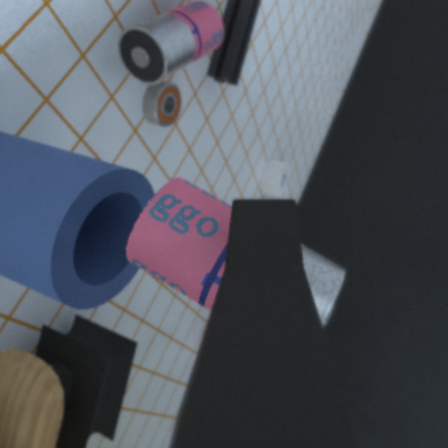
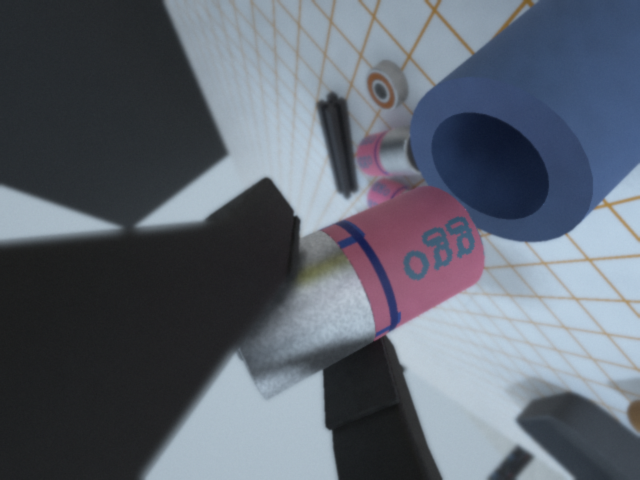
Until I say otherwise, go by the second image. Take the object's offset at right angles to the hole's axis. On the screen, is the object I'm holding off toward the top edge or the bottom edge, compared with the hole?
bottom

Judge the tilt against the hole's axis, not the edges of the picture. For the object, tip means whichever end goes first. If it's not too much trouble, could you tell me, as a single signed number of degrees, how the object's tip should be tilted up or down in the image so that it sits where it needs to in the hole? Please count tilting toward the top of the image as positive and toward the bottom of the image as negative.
+14°

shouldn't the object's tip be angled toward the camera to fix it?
yes

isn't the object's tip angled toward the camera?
no

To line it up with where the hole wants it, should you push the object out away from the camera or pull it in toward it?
Pull in
